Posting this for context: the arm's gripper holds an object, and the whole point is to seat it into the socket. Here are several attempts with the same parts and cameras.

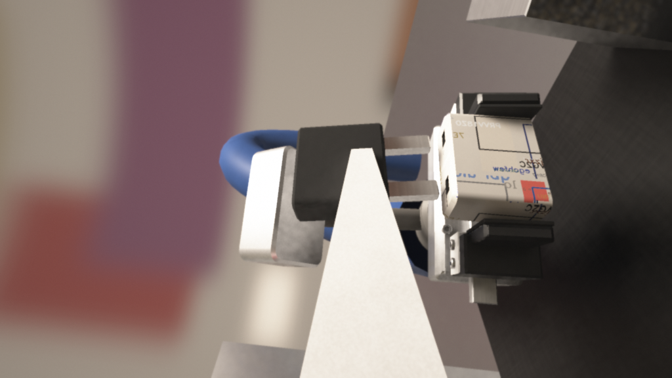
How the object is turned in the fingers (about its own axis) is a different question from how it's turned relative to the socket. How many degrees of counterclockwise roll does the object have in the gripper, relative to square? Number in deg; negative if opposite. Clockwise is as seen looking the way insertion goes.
0
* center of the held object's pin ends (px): (433, 166)

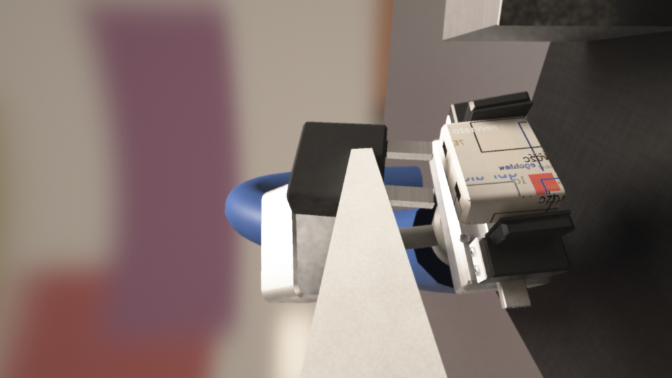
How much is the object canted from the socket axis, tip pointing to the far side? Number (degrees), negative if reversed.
-4
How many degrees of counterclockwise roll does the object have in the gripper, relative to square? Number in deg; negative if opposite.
0
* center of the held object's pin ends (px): (433, 173)

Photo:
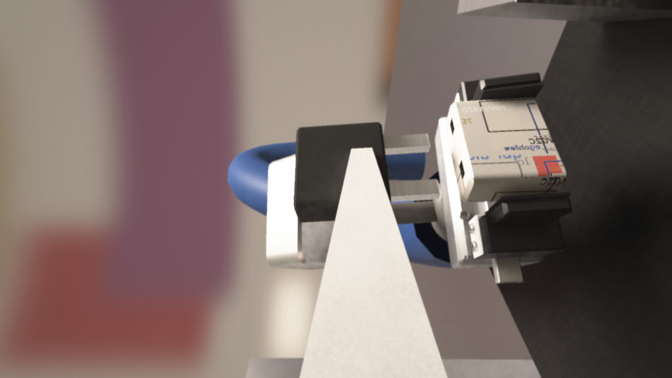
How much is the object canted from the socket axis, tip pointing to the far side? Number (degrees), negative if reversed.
2
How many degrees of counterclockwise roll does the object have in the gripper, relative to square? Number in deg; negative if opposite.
-2
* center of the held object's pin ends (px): (433, 164)

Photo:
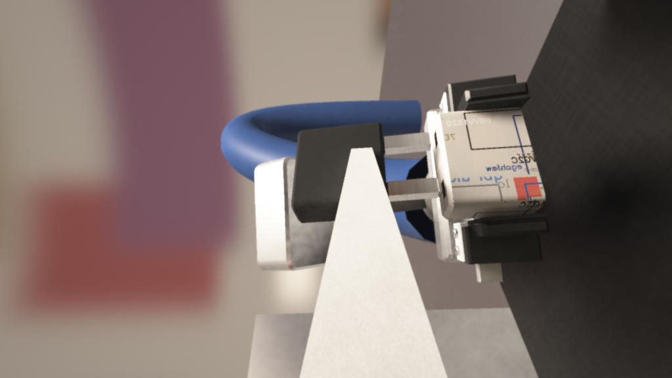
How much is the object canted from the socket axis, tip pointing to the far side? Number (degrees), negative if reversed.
-3
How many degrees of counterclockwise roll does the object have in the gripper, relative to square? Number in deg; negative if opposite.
0
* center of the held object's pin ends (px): (434, 163)
